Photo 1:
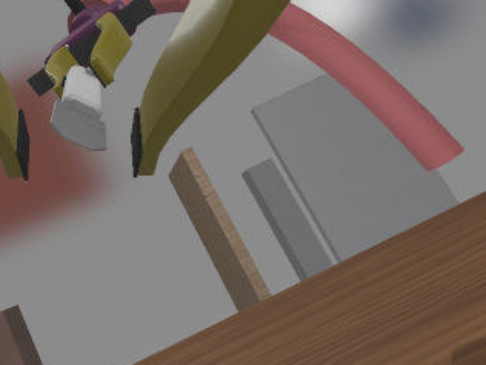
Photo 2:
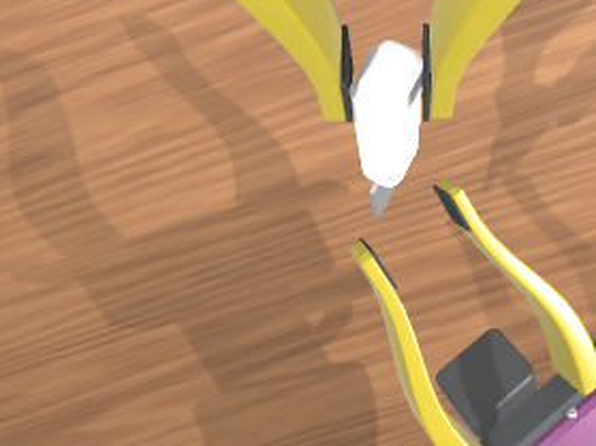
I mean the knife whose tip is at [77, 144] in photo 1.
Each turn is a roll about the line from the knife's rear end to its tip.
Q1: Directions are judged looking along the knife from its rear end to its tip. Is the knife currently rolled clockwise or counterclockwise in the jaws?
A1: clockwise

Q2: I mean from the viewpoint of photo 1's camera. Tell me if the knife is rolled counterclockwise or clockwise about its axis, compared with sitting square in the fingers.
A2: counterclockwise

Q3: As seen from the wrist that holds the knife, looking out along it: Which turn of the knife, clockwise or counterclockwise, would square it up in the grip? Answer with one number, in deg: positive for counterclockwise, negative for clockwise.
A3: 27
